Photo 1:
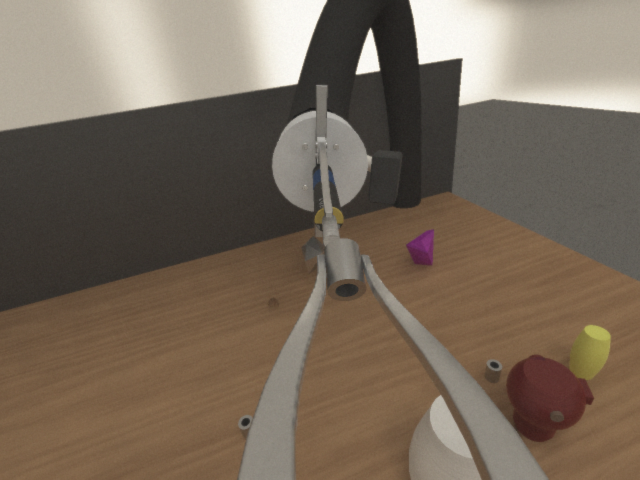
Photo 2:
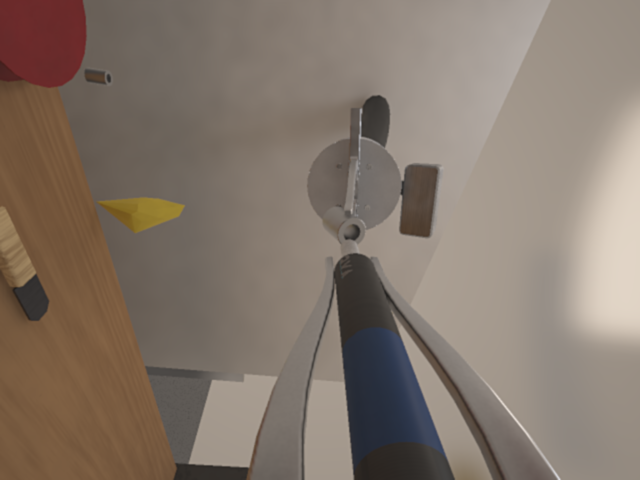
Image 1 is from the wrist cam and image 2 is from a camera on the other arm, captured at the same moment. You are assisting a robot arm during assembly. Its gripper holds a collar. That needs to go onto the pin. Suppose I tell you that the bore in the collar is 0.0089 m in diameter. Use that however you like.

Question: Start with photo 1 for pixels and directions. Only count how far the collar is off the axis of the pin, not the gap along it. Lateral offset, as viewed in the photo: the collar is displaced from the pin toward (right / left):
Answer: Right
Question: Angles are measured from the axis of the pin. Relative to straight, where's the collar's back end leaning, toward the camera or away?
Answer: It's leaning away from the camera.
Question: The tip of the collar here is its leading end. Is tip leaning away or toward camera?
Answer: toward
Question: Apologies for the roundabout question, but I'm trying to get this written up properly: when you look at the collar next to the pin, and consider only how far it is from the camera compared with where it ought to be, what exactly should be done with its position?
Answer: Move it farther from the camera
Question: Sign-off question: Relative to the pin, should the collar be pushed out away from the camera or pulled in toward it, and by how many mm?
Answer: Out away from the camera, 1.8 mm
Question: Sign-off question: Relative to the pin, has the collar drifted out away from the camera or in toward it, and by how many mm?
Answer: In toward the camera, 1.8 mm
